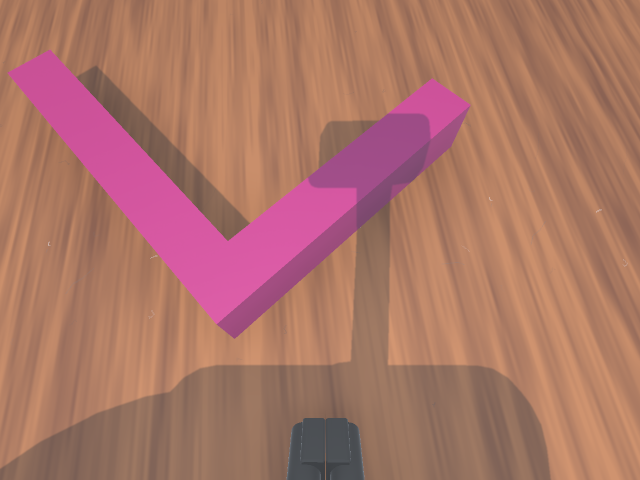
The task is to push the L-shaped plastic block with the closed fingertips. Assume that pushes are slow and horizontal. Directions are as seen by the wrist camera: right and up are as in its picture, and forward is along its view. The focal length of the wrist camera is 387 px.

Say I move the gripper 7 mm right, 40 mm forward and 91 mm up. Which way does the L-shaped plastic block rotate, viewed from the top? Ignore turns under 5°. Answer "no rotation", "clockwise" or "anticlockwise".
anticlockwise

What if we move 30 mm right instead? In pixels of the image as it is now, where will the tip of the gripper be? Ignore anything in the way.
(407, 430)
